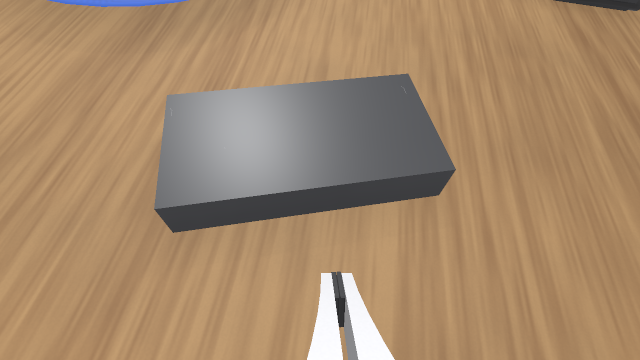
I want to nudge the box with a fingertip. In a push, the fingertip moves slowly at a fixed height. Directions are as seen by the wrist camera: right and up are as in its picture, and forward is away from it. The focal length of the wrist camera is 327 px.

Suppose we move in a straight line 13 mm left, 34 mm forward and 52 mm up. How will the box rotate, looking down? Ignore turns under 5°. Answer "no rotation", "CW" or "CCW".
no rotation

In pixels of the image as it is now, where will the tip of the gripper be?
[302, 144]

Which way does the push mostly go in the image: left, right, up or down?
up

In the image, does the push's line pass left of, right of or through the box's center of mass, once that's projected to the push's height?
Through it

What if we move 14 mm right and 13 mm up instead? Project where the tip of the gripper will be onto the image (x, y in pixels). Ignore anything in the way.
[377, 246]

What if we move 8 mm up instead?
[335, 261]
